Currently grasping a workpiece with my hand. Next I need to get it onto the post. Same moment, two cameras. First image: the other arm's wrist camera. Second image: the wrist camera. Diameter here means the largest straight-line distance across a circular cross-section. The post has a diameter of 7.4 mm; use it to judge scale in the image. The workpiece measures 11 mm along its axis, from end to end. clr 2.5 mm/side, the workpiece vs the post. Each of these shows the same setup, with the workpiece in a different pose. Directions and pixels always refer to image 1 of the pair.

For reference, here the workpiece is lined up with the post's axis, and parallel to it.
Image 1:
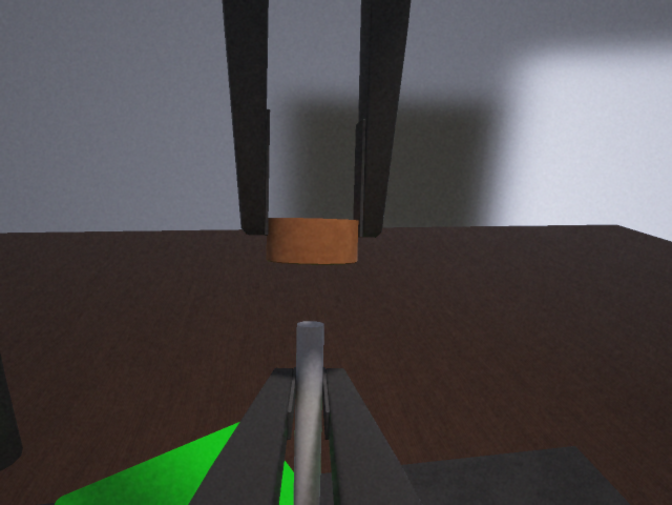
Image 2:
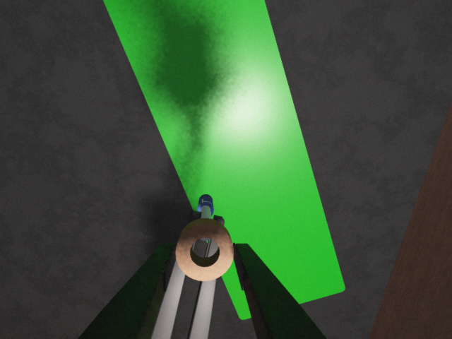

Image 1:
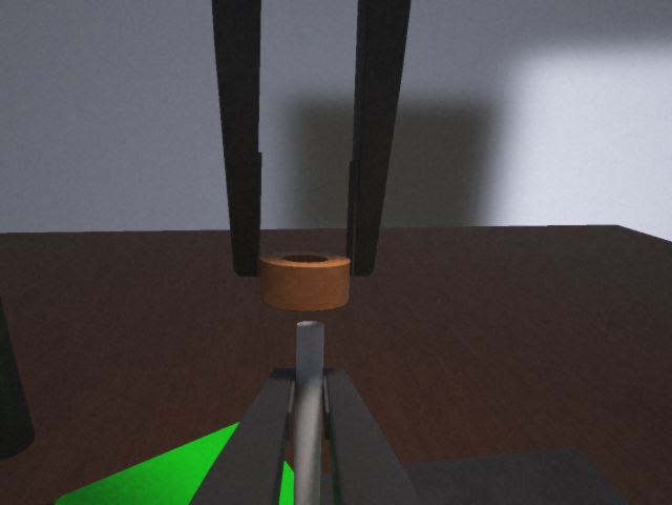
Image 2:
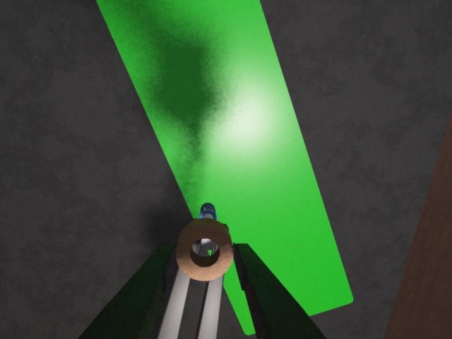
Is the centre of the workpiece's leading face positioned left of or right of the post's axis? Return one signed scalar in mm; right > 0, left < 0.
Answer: -2.0
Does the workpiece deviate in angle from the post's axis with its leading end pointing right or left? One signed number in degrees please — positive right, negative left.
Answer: -0.8
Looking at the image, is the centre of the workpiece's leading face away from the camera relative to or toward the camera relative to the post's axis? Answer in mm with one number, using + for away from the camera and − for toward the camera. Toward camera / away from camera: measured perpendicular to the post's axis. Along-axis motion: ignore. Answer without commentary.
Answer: 1.0
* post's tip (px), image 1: [310, 324]
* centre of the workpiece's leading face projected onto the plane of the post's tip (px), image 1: [303, 323]
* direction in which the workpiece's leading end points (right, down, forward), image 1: [-0.04, 0.99, 0.15]

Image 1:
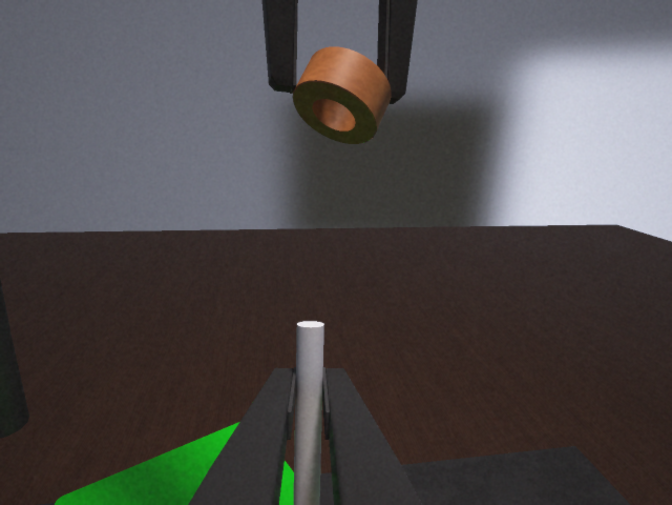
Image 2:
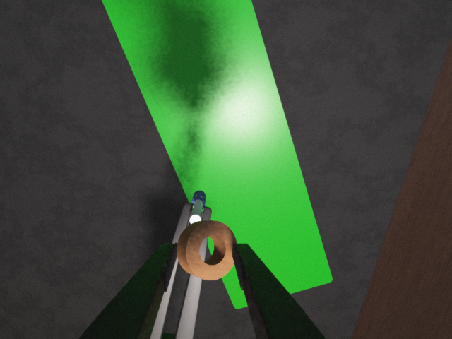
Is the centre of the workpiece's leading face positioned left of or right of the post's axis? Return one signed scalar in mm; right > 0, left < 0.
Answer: 4.9
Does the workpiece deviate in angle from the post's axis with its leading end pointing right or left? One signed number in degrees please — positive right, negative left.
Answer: -21.9
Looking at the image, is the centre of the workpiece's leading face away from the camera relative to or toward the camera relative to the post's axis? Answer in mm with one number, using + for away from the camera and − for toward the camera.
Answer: 1.6
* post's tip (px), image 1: [310, 324]
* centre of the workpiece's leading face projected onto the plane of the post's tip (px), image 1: [328, 323]
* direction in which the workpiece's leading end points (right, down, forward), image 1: [-0.38, 0.88, -0.27]

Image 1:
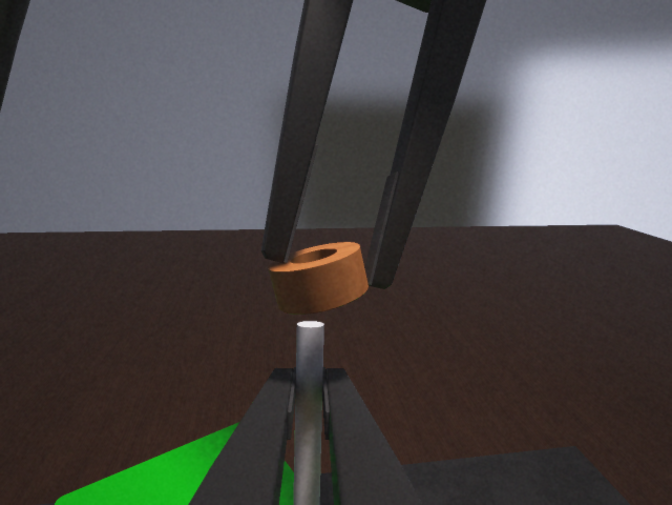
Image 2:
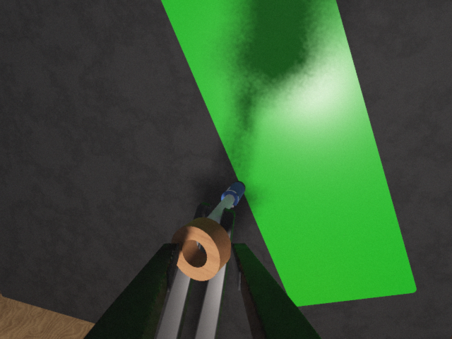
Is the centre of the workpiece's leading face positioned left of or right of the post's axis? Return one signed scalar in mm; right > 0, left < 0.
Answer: 3.3
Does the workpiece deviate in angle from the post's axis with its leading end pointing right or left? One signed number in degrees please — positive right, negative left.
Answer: 14.5
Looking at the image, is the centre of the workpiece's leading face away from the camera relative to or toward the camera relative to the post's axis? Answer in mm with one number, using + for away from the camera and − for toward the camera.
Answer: -2.5
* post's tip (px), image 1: [310, 324]
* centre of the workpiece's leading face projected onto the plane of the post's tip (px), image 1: [322, 326]
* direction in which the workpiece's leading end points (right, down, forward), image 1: [0.22, 0.95, 0.22]

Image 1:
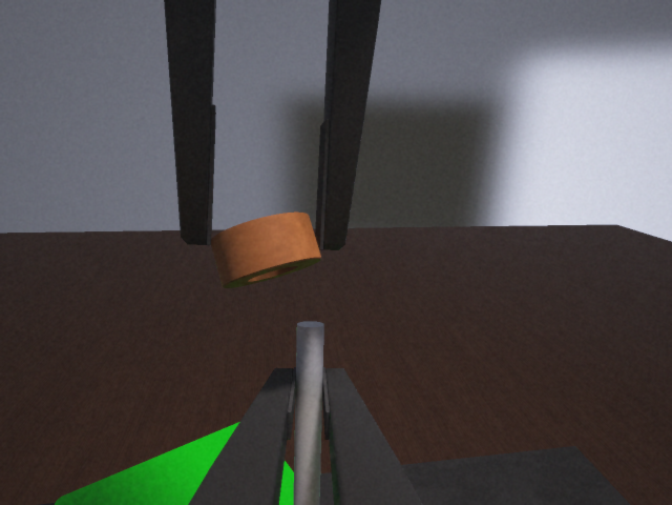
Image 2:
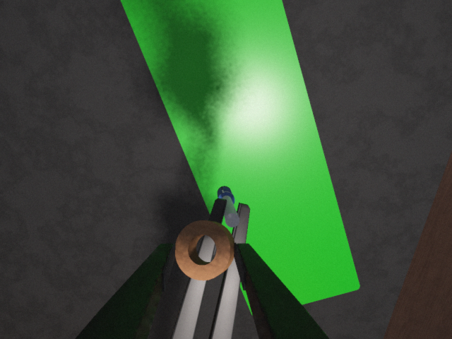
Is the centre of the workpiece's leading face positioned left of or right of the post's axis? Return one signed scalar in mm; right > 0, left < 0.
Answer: -9.6
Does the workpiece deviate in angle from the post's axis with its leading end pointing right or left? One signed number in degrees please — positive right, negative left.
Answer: 17.3
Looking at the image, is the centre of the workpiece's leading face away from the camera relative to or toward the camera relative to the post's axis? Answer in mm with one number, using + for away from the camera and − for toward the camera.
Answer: -11.2
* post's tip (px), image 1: [310, 324]
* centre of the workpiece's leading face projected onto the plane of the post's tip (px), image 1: [272, 334]
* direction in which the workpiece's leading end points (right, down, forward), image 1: [0.29, 0.95, -0.10]

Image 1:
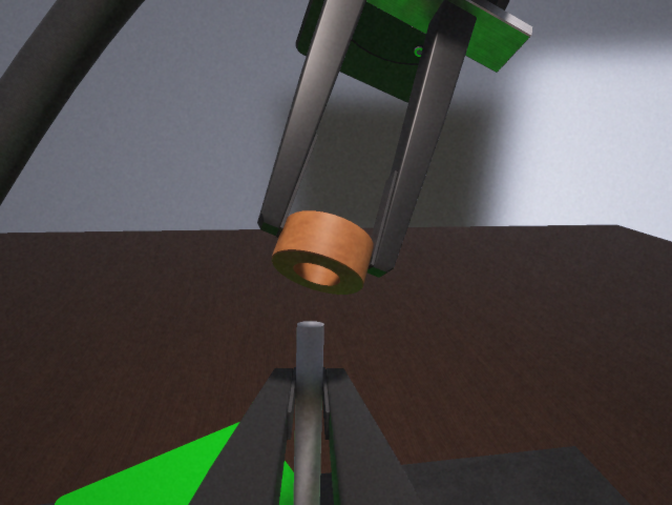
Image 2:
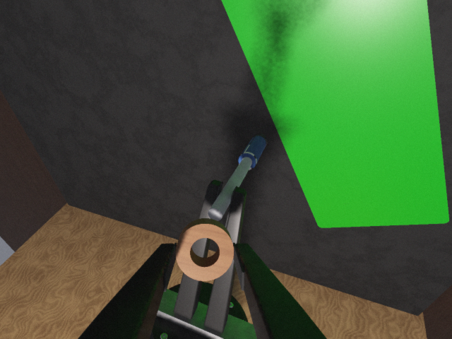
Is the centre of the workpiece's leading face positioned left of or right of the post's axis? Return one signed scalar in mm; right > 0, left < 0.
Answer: 1.3
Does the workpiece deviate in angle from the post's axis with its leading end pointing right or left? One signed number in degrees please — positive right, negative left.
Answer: -15.4
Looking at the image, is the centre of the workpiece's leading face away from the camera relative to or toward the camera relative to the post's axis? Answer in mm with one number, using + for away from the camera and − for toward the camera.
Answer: -6.5
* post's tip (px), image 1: [310, 324]
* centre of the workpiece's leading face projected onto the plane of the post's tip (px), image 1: [315, 330]
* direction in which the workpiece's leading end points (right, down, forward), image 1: [-0.26, 0.87, -0.42]
